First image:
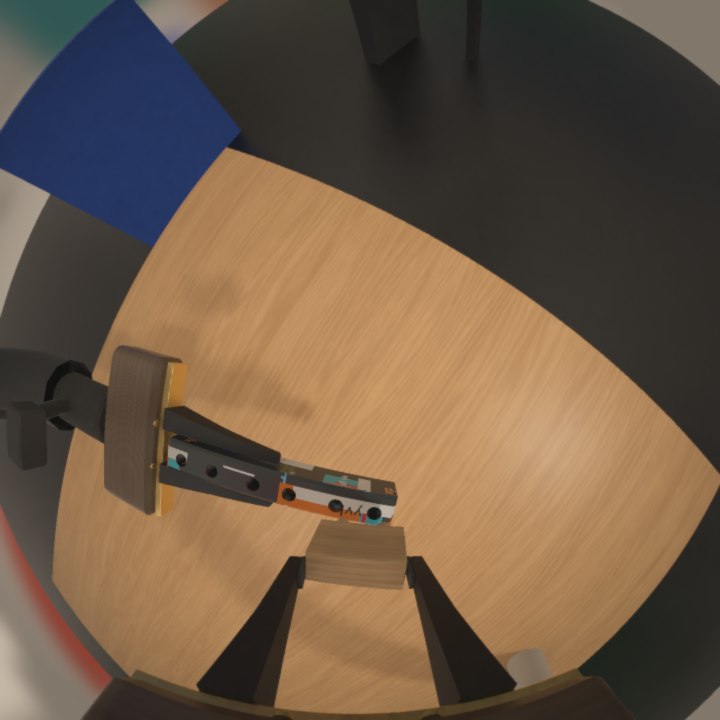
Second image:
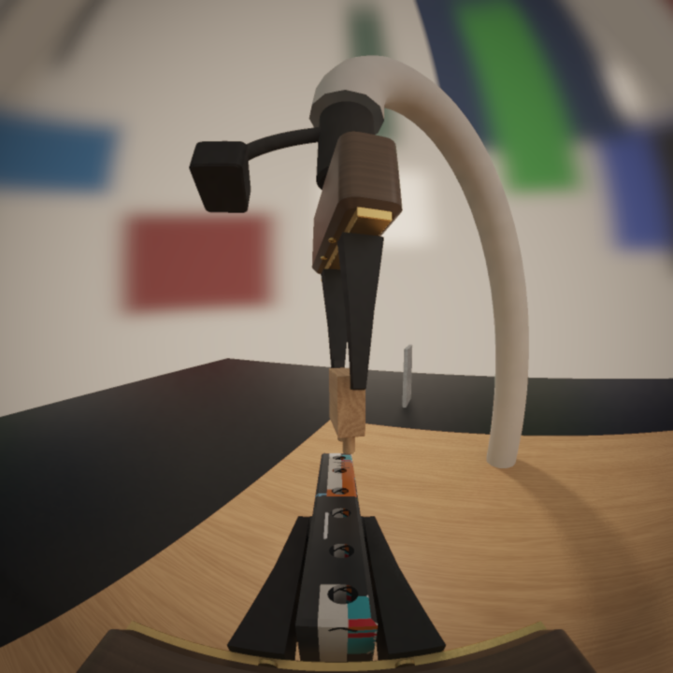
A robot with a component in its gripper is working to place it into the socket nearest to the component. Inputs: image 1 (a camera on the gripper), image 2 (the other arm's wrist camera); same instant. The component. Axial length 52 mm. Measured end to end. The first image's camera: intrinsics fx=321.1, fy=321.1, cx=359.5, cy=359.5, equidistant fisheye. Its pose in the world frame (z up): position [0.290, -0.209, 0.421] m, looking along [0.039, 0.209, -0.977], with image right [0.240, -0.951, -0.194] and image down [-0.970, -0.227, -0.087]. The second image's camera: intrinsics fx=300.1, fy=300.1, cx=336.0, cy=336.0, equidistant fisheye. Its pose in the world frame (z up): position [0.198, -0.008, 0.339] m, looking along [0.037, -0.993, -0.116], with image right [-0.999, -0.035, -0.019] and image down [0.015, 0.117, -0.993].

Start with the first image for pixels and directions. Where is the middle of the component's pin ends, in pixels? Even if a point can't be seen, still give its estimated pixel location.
(363, 525)
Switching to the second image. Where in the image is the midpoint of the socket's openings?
(339, 463)
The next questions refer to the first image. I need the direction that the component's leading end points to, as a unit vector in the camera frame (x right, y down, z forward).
[0.08, 0.06, 0.99]
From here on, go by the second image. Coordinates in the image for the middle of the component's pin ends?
(345, 445)
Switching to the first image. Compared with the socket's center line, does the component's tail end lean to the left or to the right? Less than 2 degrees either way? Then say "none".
Left
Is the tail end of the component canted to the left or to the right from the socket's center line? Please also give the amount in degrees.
3 degrees left
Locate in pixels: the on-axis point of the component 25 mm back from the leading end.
(359, 545)
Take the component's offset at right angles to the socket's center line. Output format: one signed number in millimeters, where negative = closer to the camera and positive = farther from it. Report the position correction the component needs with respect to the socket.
-5
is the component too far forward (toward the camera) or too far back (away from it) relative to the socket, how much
too far back, 5 mm
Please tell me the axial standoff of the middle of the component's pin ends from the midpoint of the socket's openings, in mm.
11
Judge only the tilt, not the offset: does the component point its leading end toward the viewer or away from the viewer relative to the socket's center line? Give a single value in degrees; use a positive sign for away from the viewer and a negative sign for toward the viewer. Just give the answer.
1
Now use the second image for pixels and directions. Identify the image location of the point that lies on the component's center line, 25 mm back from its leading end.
(345, 411)
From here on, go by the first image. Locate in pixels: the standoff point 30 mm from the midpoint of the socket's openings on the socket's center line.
(352, 532)
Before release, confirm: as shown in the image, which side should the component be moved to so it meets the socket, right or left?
Left
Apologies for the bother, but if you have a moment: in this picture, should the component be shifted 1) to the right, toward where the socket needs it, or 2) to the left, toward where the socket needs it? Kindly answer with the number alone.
2
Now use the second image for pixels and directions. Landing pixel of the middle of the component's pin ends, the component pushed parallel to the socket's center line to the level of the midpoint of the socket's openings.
(345, 460)
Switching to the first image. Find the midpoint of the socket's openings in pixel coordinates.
(354, 509)
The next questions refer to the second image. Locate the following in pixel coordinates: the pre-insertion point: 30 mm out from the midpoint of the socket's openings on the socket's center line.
(339, 421)
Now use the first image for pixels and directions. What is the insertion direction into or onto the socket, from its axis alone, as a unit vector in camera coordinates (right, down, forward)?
[0.03, 0.03, 1.00]
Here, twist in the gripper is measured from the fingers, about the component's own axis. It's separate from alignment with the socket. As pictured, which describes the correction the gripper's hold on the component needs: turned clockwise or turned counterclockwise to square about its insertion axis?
It needs to be turned counterclockwise.
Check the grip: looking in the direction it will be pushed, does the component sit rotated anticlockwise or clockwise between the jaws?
It sits rotated clockwise between the jaws.
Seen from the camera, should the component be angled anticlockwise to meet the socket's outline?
No
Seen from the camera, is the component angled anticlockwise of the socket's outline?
Yes
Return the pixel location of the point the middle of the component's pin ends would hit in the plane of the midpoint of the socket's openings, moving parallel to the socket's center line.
(363, 517)
